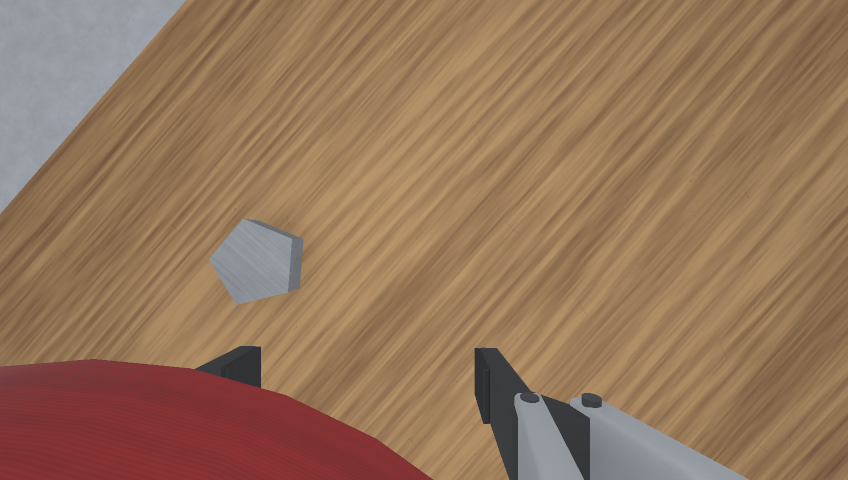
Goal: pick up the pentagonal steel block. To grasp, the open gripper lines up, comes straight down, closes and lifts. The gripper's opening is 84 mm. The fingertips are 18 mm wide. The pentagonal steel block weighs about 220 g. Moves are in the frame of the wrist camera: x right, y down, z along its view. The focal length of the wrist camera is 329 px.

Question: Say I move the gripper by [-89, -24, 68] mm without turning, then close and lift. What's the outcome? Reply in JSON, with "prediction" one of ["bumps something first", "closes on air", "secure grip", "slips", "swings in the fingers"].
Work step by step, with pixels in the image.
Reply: Open fingertips: [169, 284] and [307, 284]
Their height above the table: 11 mm
Way in: clear.
The fingers overlap it by 6 mm from their tips.
Width at the pads: 41 mm
Once gripped, the pads press on it about 20° from head-on.
Weight: about 220 g
Center of mass: [261, 261], 13 mm horizontally from the middle of where it's gripped
The pads can hold that.
Answer: {"prediction": "secure grip"}

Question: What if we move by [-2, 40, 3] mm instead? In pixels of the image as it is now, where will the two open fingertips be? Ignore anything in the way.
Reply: [260, 465] and [467, 467]

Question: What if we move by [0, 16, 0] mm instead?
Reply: [261, 408] and [474, 410]

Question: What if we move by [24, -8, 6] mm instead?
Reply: [327, 342] and [531, 344]

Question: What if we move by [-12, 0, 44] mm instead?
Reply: [280, 336] and [439, 337]

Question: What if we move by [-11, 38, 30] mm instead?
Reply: [269, 422] and [442, 424]

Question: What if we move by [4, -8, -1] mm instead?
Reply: [269, 349] and [483, 351]

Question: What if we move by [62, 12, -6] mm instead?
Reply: [418, 407] and [643, 409]

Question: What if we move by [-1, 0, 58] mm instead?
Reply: [309, 329] and [456, 330]
